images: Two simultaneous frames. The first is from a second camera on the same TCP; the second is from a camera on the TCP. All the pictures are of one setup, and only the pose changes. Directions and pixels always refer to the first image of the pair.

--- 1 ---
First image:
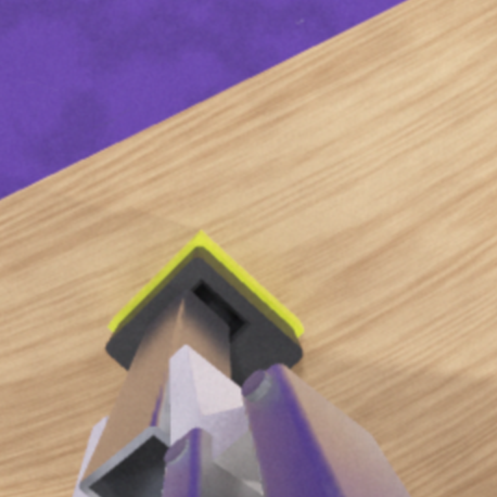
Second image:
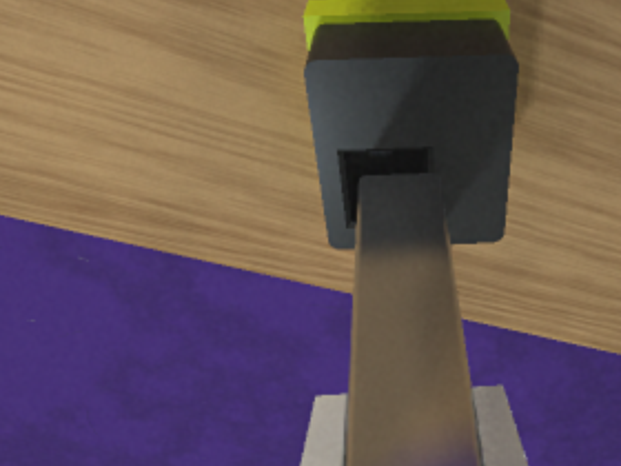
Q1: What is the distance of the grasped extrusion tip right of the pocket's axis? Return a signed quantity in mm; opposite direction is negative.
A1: -4.7
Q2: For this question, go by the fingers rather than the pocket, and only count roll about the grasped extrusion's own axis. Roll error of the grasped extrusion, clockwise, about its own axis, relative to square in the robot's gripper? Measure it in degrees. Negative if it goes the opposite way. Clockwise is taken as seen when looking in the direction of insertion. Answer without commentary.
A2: 0
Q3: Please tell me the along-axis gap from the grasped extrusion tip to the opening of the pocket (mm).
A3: 3.5 mm

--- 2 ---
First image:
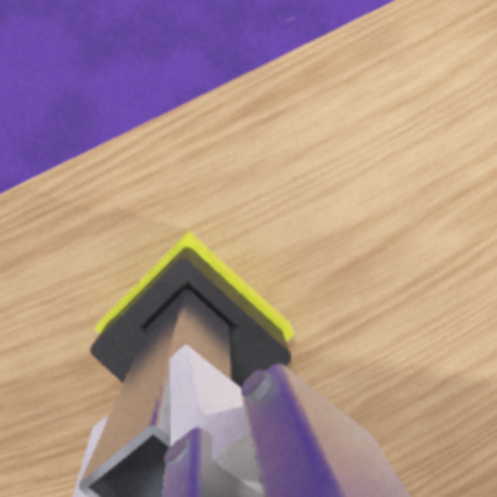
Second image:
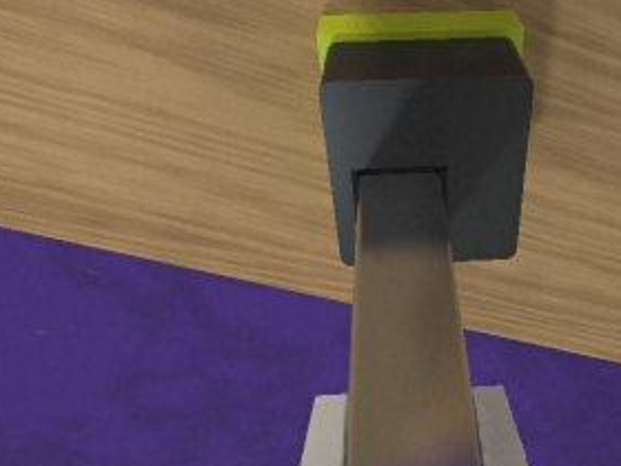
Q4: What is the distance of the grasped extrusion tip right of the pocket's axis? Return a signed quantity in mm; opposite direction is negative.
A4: 0.0
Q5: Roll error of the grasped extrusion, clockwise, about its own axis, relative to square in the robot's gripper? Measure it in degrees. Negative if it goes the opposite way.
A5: 0
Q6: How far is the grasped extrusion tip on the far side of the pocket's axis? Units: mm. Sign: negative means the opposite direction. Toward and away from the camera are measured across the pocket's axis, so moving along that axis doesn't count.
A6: 0.0
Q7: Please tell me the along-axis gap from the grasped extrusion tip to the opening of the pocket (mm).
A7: 0.1 mm
